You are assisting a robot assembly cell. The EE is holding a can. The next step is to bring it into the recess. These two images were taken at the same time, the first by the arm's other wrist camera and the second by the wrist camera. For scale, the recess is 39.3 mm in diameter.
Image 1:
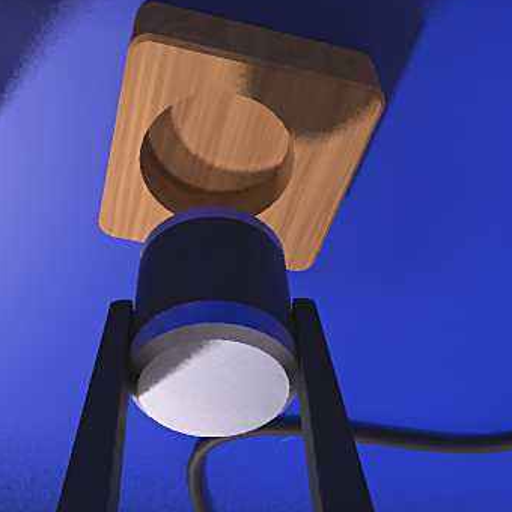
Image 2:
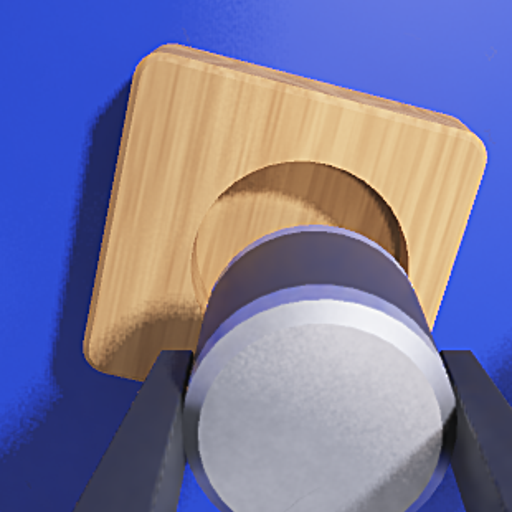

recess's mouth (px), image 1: (216, 163)
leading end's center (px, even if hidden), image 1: (212, 259)
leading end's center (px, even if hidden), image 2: (312, 326)
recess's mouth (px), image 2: (299, 270)
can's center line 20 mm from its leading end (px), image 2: (316, 379)
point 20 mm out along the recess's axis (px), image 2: (302, 306)
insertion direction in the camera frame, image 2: [-0.01, -0.39, 0.92]
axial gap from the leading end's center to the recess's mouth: 35.2 mm
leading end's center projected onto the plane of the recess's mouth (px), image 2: (306, 260)
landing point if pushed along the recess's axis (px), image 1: (212, 170)
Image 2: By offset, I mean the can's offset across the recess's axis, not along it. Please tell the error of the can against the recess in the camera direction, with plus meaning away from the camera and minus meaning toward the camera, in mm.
-1.9 mm
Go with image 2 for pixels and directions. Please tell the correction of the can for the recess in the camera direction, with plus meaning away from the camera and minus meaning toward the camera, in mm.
+1.9 mm
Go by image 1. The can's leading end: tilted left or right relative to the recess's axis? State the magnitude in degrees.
0°
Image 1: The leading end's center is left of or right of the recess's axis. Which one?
left
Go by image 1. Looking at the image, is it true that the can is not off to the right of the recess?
Yes
